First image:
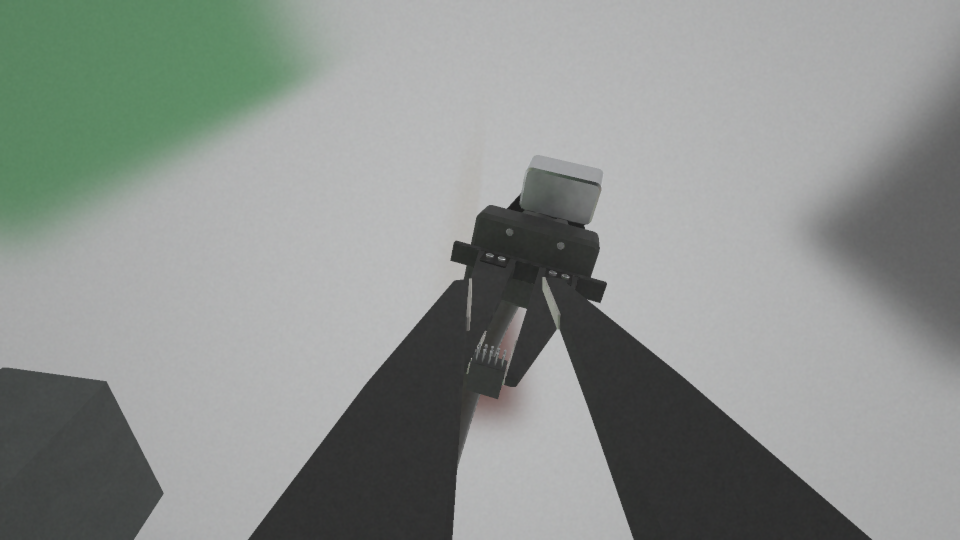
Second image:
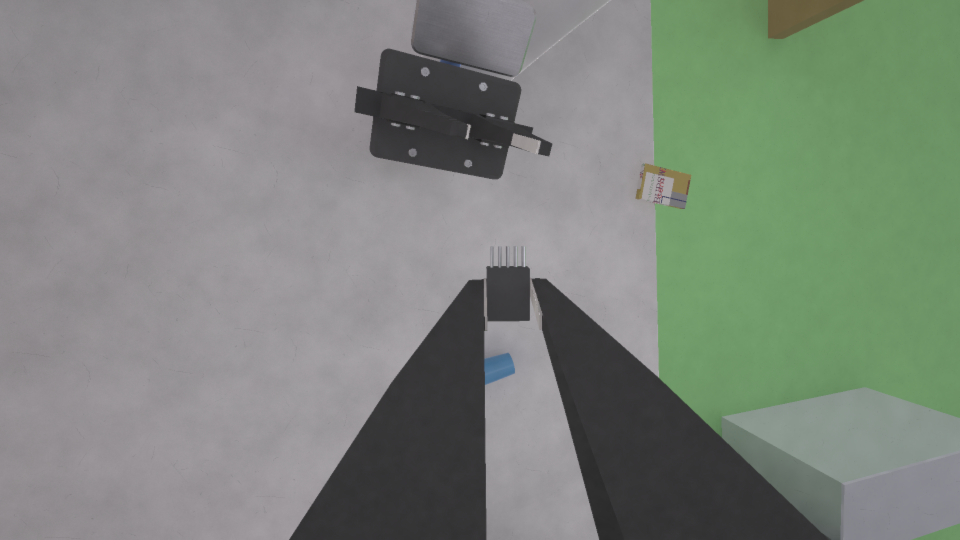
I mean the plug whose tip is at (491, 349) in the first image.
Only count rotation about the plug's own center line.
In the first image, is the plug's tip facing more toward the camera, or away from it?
Toward

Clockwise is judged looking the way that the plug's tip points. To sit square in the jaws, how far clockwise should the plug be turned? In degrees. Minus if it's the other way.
-1
